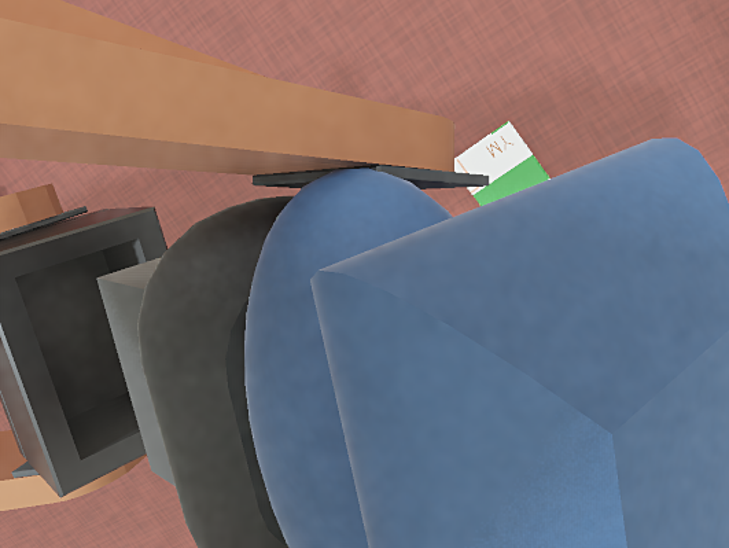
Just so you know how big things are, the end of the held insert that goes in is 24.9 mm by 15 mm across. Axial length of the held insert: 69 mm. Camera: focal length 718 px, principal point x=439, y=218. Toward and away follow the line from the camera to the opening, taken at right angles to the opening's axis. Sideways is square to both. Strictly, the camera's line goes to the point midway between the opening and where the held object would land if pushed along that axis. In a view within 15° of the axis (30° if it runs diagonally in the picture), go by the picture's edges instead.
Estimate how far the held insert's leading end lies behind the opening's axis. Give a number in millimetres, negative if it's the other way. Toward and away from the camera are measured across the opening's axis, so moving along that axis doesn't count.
4.1
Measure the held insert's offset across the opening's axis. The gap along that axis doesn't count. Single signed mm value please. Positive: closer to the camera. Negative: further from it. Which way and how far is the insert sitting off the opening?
-4.1
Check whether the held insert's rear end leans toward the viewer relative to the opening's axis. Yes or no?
no
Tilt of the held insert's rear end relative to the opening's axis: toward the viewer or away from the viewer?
away
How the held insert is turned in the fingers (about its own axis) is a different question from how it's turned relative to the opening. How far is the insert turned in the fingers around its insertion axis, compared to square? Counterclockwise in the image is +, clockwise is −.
16°
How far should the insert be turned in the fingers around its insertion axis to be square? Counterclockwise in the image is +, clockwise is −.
-16°
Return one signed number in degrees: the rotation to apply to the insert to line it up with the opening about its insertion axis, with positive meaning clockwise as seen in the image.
-2
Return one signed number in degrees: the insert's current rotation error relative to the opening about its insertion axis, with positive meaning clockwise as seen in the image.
2
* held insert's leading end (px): x=179, y=350
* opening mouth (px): x=110, y=346
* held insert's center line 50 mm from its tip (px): x=468, y=453
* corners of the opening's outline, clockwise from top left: x=14, y=277, x=138, y=238, x=192, y=405, x=80, y=460
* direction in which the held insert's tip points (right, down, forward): [-0.70, -0.03, 0.71]
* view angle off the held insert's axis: 27°
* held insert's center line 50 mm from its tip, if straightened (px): x=437, y=441
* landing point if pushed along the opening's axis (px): x=146, y=339
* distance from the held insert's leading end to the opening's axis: 4.8 mm
